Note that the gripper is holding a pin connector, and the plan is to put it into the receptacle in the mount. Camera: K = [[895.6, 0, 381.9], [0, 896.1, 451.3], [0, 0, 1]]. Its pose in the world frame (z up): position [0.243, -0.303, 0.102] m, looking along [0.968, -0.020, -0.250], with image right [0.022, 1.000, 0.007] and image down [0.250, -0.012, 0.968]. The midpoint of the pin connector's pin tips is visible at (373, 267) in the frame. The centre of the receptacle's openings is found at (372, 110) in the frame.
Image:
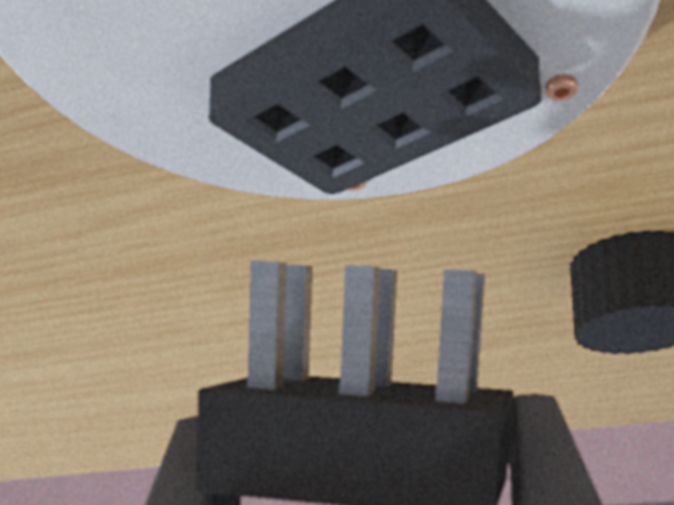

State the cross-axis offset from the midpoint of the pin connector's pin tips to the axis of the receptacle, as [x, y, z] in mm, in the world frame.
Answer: [0.0, 0.0, 0.0]
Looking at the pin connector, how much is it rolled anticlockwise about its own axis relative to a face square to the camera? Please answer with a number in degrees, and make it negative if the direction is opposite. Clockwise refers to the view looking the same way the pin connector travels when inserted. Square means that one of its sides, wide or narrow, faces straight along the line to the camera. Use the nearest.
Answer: 12
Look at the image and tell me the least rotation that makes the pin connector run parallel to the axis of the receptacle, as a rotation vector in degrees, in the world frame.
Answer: [-4, -25, 0]
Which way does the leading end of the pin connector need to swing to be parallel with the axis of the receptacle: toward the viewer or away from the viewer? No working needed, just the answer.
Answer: Away
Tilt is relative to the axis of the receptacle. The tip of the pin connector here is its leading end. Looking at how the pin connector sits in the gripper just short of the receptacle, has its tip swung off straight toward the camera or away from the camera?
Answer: Its tip has swung 25° toward the camera.
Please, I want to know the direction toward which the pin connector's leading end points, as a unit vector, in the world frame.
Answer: [-0.42, 0.06, -0.91]
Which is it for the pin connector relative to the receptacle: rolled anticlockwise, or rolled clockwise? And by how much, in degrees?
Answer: 27° clockwise
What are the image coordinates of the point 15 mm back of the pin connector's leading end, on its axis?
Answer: (367, 383)
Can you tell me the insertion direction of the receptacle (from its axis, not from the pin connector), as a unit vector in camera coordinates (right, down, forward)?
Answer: [-0.01, -0.97, 0.25]
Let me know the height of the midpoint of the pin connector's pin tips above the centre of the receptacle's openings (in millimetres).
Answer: 23.1
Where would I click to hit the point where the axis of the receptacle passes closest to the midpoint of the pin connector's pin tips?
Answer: (373, 267)
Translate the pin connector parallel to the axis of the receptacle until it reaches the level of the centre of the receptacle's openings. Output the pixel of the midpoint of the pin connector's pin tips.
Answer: (372, 110)
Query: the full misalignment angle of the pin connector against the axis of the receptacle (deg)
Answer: 25
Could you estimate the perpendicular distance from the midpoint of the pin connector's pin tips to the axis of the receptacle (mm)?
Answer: 0.0
